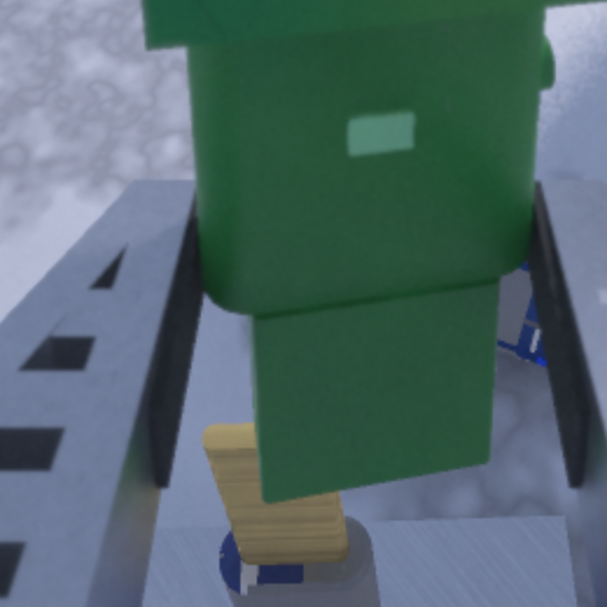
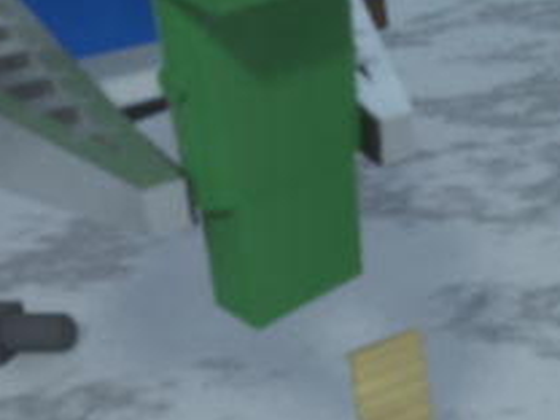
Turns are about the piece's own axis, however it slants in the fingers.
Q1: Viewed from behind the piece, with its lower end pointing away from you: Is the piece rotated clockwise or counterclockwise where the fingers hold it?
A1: counterclockwise

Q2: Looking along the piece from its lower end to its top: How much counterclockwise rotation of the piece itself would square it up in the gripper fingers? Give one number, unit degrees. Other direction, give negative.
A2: 11

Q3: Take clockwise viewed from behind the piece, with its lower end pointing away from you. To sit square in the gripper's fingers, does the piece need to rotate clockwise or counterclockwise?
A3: clockwise

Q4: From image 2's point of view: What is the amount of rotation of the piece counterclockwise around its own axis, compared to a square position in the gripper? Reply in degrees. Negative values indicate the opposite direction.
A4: 11
